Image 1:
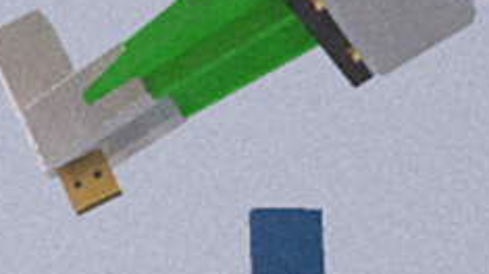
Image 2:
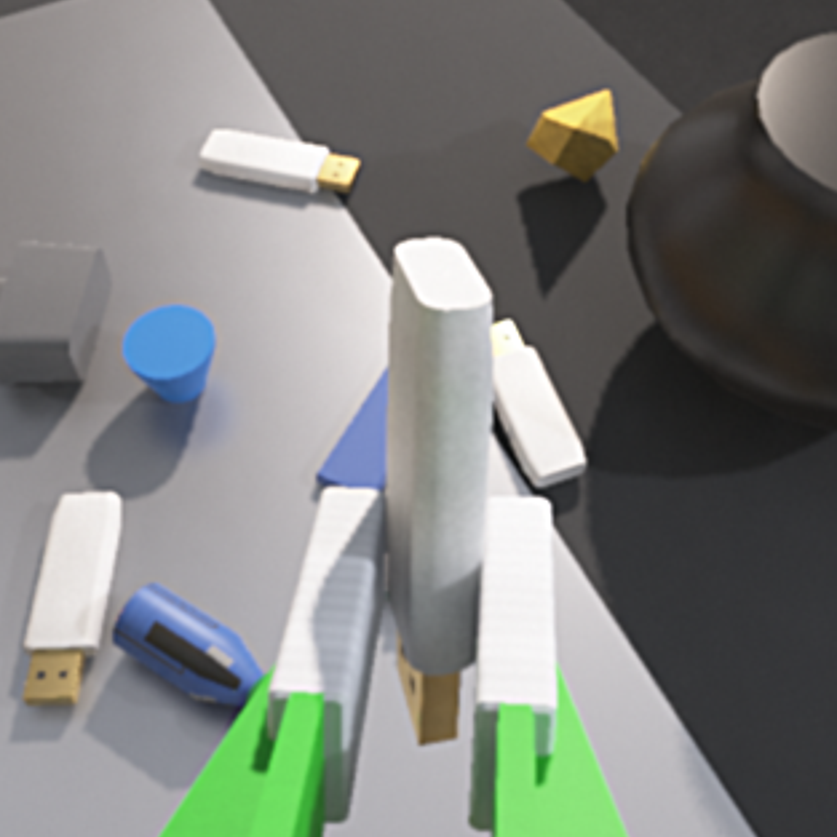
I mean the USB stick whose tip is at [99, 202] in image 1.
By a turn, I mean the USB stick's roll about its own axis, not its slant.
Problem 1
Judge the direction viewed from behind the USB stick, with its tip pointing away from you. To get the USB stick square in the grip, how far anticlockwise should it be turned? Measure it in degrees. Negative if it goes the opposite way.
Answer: -17
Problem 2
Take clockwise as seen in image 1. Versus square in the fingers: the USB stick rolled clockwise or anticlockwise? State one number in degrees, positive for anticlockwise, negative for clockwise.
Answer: -17
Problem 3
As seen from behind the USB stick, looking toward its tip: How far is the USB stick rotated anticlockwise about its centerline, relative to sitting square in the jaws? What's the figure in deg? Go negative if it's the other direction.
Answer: +17
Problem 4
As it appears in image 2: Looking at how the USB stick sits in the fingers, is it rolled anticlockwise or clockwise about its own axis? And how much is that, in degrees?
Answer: anticlockwise, 17°
